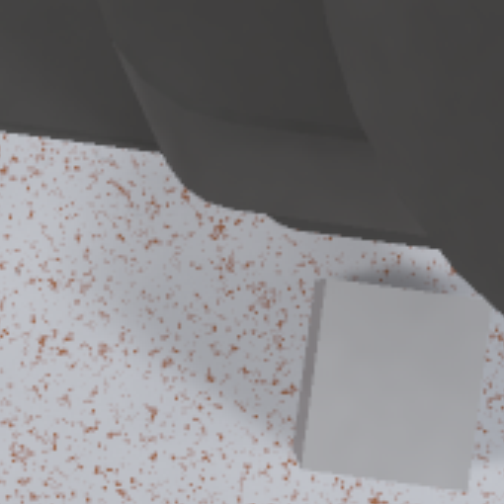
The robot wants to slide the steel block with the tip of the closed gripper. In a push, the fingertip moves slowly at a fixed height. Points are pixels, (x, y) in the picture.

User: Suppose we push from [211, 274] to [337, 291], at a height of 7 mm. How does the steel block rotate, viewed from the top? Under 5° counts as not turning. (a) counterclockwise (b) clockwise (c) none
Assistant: b
